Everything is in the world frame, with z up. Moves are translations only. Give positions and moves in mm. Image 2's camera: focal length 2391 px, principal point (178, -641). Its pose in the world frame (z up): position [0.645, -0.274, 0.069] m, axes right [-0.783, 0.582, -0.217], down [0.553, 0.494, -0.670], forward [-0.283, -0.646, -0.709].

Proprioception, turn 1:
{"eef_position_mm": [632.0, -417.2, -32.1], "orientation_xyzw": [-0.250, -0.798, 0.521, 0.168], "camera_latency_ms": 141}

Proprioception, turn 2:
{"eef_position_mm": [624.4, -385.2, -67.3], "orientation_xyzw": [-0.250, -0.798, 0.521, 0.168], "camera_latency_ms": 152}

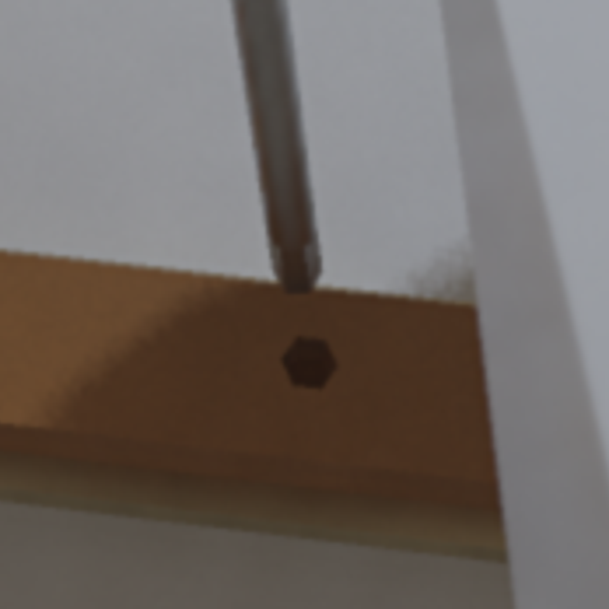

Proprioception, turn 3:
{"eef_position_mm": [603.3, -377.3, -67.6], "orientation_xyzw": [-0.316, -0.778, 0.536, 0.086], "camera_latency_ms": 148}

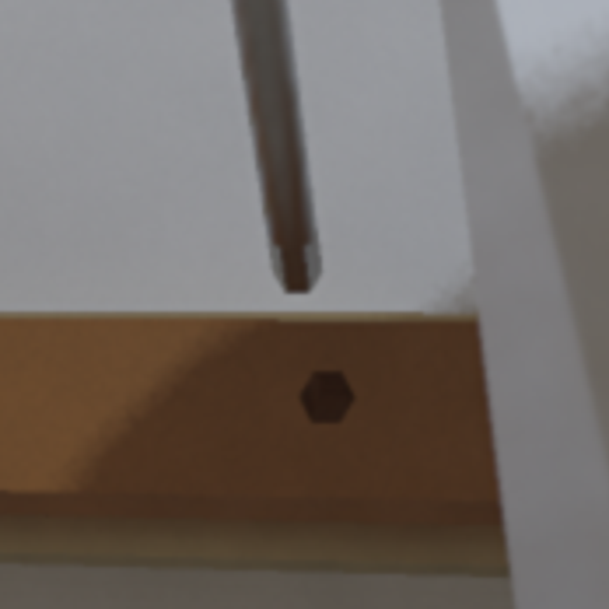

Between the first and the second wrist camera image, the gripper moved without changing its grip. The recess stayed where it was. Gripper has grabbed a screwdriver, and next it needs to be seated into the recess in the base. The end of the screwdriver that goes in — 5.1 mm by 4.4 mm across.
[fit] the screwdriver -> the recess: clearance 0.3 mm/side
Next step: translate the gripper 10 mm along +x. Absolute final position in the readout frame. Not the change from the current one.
[613.3, -377.3, -67.6]
